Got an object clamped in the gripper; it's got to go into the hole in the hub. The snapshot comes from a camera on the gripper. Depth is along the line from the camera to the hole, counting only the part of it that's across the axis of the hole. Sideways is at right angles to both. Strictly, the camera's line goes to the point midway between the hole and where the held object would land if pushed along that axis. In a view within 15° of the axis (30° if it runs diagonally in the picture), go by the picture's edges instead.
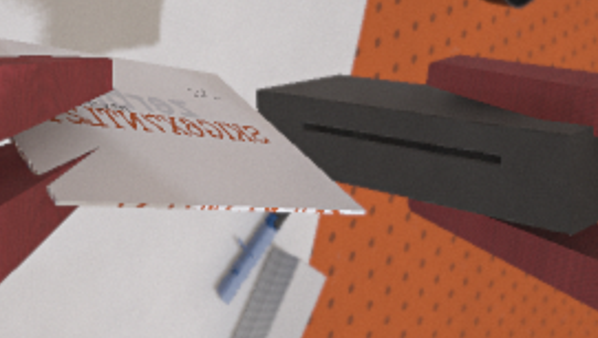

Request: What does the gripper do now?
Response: Tilt the object's tail end 12° toward the bottom of the picture and 5° away from the viewer, pivoting on its leading end. Turn it 28° anticlockwise, as seen from its tail end. Shift the object 7.1 mm toward the bottom of the picture and 11.2 mm toward the viewer. Then guide it straight in.

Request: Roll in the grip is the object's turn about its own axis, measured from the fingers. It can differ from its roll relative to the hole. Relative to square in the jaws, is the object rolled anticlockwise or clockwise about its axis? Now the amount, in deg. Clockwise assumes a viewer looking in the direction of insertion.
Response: Clockwise, 28°
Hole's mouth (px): x=392, y=141
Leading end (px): x=283, y=137
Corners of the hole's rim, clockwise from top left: x=303, y=123, x=498, y=156, x=498, y=164, x=303, y=129
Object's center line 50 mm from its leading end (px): x=131, y=121

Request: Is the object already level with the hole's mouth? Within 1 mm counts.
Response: No
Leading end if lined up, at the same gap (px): x=328, y=159
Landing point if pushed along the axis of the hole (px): x=347, y=122
